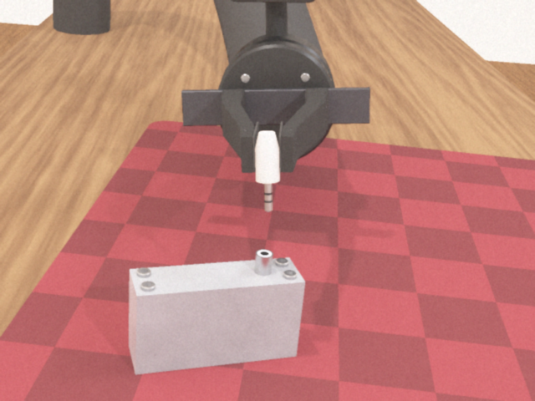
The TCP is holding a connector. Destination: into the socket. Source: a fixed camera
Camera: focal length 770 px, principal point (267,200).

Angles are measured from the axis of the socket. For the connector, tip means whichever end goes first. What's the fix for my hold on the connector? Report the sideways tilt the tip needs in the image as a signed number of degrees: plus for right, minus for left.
-6°
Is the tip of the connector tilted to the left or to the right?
The tip is tilted to the right.
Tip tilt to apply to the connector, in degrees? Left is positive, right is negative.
+6°
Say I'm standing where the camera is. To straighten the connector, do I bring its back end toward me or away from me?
Toward
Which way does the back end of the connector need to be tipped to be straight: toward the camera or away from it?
The back end needs to be tipped toward the camera.
